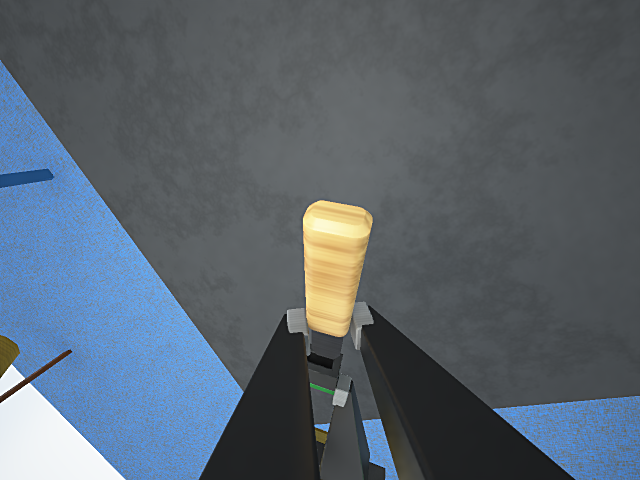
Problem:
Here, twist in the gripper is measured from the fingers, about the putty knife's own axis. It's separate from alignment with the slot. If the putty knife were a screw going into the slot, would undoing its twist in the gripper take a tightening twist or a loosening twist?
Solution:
It would take a loosening twist of 22.9 degrees.
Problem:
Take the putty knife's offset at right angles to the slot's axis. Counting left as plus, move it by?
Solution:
4 mm
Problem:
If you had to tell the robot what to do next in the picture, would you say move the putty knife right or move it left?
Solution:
I'd say move it left.
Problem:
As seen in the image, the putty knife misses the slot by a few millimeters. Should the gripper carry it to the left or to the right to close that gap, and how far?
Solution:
To the left, 4 mm
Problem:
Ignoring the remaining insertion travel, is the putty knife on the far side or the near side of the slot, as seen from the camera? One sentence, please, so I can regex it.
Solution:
It is on the near side.
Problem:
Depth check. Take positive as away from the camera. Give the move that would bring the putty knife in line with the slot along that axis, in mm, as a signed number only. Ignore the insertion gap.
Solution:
+2
